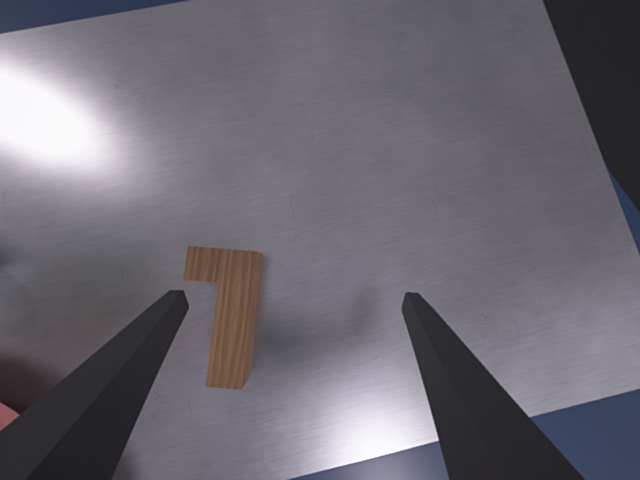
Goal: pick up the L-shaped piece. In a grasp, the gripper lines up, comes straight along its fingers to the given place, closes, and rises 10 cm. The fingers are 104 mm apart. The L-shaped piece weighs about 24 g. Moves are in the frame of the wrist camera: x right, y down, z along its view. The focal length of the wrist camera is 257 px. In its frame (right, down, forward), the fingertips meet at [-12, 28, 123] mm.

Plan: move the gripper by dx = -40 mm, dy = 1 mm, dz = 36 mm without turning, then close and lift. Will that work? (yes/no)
yes

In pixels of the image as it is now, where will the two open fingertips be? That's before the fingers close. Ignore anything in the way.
[151, 286] and [319, 288]

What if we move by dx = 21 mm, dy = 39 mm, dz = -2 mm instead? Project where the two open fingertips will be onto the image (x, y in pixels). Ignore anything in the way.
[229, 381] and [448, 382]

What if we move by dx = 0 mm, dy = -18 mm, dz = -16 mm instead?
[166, 264] and [415, 267]
